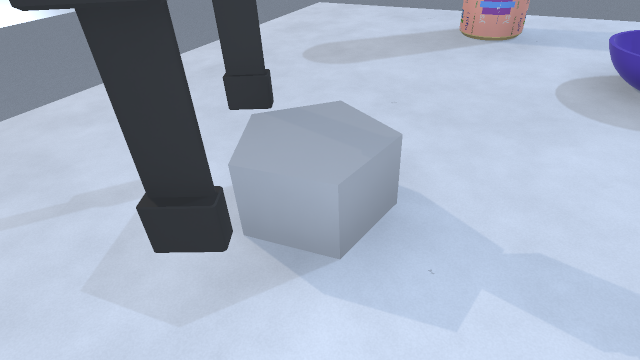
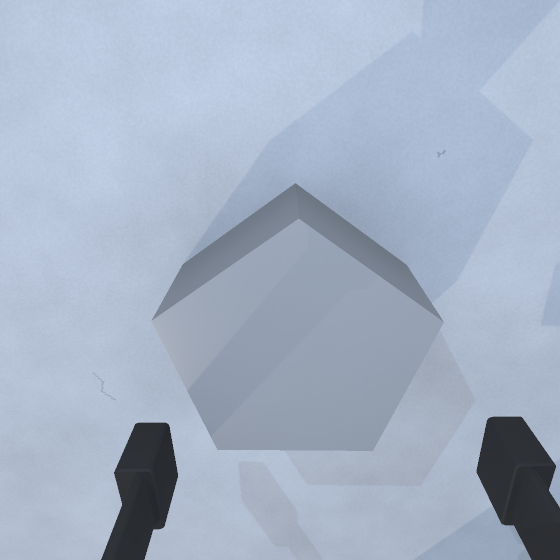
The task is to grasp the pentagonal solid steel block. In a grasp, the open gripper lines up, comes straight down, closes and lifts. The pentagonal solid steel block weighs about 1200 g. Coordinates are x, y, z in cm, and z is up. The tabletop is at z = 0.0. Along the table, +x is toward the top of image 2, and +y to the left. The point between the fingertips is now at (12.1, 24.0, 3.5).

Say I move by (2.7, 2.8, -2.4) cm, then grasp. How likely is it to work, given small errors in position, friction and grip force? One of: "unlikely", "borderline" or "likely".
unlikely

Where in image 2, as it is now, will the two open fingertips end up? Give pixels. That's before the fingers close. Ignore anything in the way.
(99, 337) and (383, 331)
